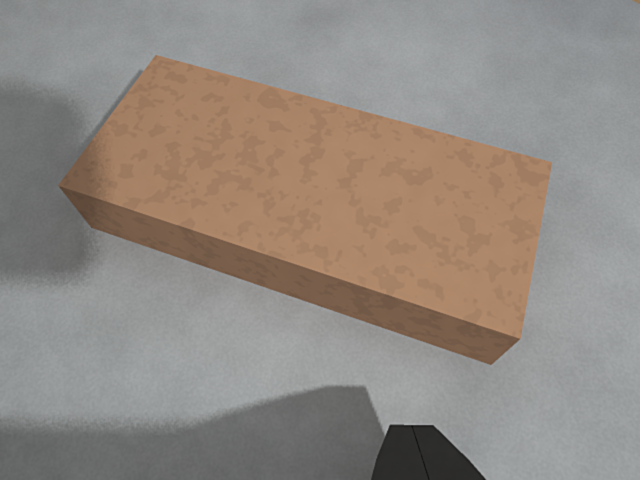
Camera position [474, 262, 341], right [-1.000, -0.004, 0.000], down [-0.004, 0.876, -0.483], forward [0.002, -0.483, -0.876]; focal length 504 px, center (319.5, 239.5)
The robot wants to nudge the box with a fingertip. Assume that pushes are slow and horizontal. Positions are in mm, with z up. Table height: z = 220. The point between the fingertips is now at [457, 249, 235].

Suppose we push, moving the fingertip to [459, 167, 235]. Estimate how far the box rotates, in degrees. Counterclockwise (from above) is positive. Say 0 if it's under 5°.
44
